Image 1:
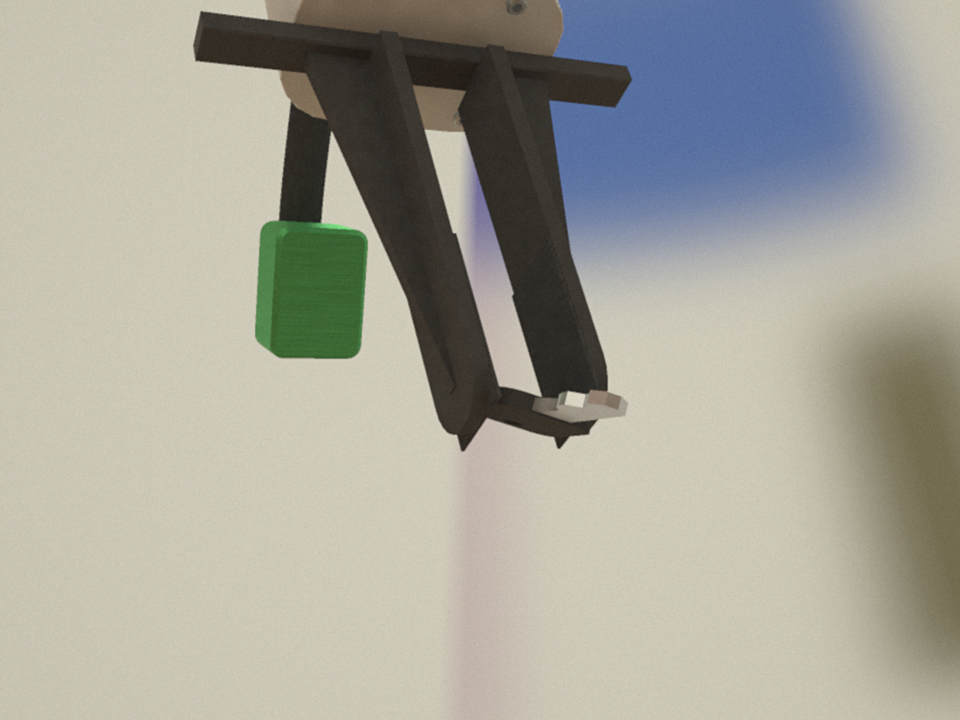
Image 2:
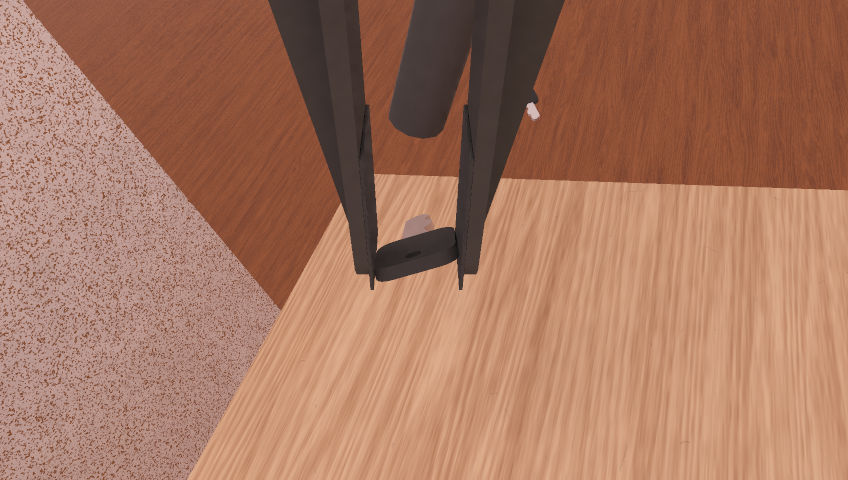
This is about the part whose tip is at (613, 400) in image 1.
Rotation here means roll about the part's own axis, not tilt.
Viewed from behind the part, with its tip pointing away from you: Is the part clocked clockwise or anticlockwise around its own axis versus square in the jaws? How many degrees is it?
Anticlockwise, 18°

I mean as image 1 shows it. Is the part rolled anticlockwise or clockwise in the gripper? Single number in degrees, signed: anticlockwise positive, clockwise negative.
-18

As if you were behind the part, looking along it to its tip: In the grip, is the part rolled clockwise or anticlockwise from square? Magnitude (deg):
Anticlockwise, 18°
